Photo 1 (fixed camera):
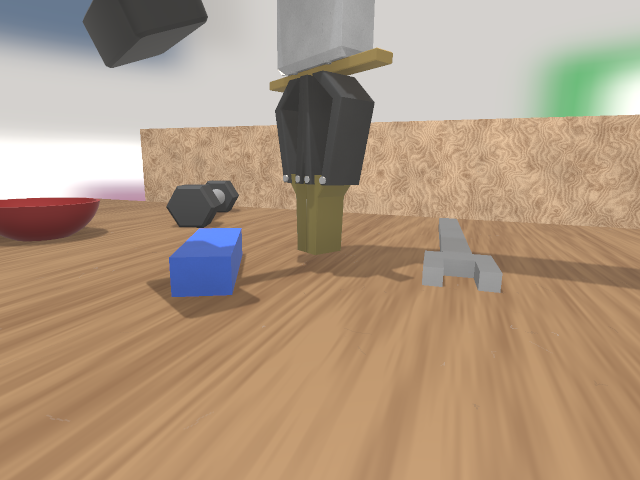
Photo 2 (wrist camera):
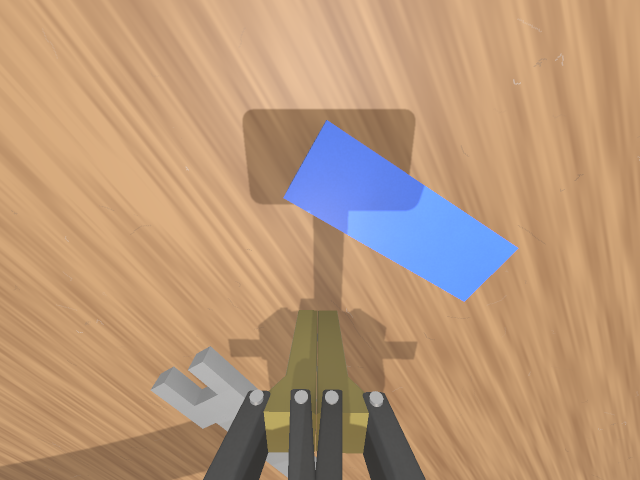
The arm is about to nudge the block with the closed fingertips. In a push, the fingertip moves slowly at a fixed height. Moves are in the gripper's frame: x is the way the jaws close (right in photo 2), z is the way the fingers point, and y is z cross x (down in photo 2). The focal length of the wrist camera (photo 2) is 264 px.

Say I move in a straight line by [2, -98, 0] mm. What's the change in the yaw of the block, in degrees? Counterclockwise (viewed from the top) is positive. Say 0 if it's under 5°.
-36

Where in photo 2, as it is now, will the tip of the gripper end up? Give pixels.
[325, 125]

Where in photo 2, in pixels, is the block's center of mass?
[398, 215]

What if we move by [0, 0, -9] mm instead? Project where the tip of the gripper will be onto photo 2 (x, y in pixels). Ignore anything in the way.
[317, 340]

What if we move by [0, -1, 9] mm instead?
[317, 314]

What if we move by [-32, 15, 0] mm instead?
[259, 347]

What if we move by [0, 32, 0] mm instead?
[317, 371]

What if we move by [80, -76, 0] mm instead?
[514, 186]

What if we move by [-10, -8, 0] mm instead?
[298, 315]
